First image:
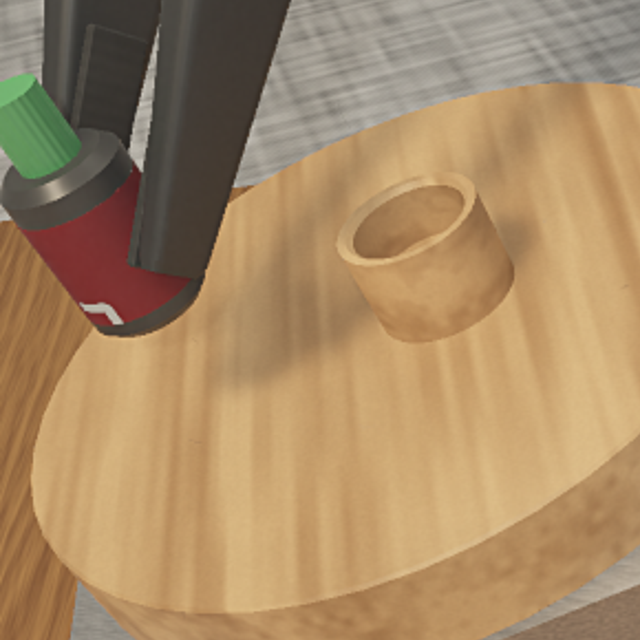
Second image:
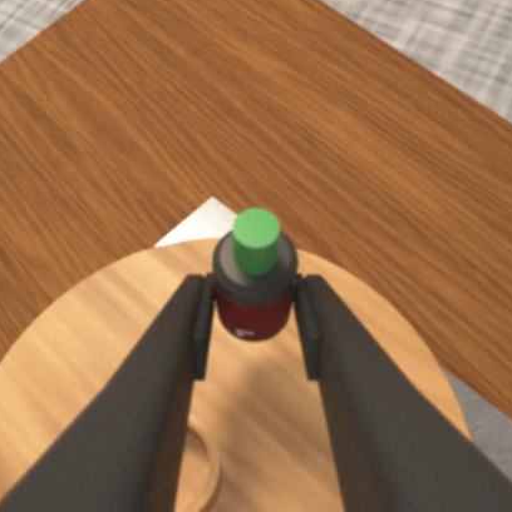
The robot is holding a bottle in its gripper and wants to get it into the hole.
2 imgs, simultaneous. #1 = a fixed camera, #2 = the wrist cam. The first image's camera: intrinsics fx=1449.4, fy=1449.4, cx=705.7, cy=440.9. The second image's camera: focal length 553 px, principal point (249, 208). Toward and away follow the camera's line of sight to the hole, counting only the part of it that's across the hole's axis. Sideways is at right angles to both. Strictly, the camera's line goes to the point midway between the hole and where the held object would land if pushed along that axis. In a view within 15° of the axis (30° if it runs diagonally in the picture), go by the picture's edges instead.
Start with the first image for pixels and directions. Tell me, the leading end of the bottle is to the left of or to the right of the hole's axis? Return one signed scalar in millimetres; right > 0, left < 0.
-43.6

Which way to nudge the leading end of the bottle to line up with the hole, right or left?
right

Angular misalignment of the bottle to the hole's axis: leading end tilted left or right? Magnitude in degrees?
0°
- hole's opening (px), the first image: (406, 217)
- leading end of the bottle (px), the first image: (156, 305)
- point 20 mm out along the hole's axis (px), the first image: (354, 121)
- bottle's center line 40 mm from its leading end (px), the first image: (11, 103)
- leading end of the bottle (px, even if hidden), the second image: (253, 309)
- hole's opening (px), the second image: (166, 464)
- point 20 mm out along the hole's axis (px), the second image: (155, 447)
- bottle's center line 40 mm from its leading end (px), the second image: (255, 232)
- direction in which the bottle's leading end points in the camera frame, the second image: [-0.01, 0.57, 0.82]
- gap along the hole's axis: 7.4 mm
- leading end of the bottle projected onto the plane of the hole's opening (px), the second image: (253, 320)
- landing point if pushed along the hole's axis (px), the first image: (179, 337)

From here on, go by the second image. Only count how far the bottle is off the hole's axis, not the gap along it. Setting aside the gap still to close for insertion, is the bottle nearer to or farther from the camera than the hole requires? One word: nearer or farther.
farther

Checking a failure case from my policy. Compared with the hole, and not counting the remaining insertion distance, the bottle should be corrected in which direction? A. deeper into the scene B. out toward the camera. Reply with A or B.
B

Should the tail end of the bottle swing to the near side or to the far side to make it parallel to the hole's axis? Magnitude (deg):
0°
